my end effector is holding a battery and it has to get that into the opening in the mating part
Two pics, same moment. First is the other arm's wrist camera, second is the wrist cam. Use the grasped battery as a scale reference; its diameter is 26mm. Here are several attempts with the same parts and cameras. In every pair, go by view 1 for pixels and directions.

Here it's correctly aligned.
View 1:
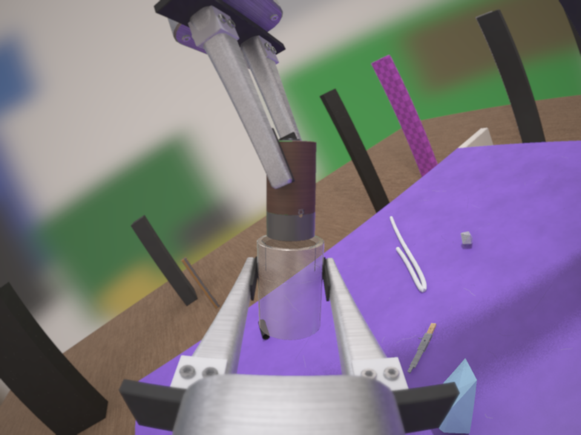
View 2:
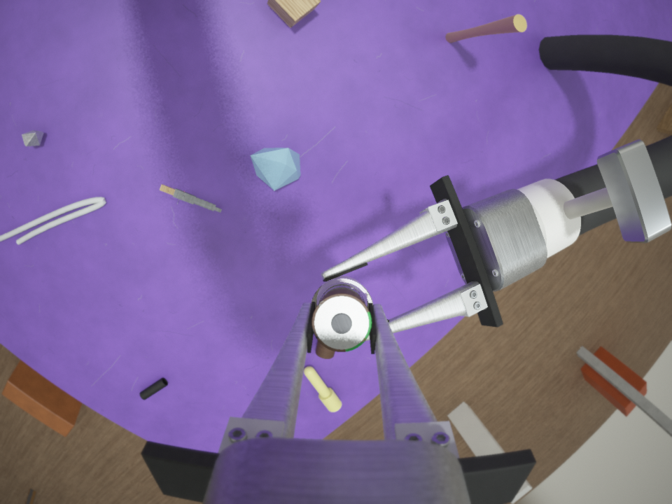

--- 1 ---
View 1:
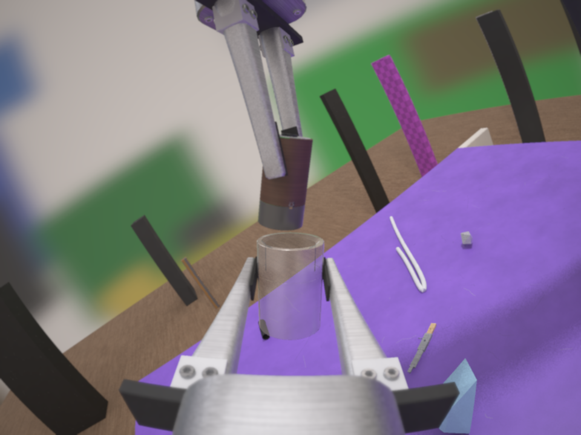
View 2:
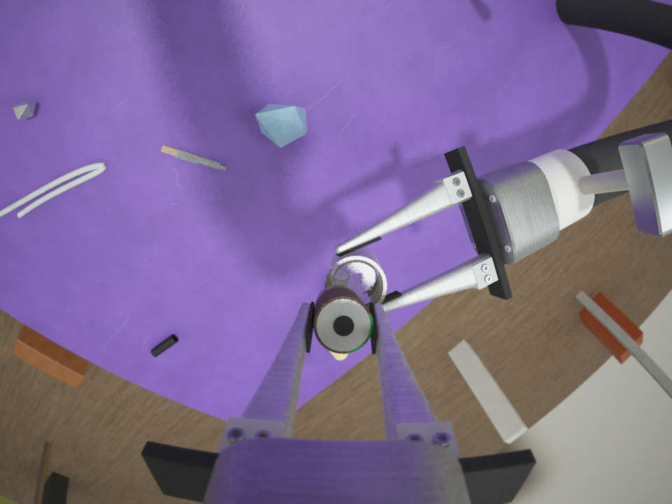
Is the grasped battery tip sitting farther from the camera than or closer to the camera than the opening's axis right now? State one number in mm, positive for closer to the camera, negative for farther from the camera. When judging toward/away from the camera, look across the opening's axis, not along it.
-14.0
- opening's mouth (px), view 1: (290, 240)
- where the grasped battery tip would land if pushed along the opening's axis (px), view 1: (280, 233)
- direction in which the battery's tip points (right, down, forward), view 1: [-0.11, 0.95, 0.30]
